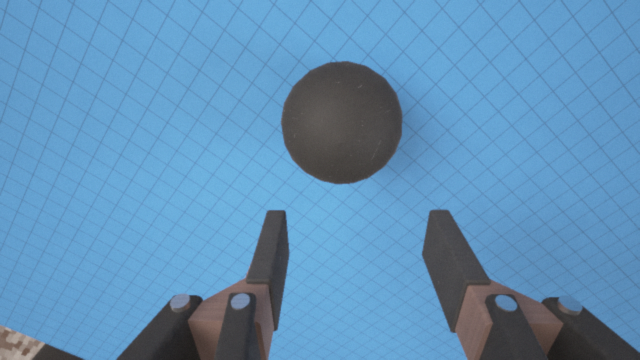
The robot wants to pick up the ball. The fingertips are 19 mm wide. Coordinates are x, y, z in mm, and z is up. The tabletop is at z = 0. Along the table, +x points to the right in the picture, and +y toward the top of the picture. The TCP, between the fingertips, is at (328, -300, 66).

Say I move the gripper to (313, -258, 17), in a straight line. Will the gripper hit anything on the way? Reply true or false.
true
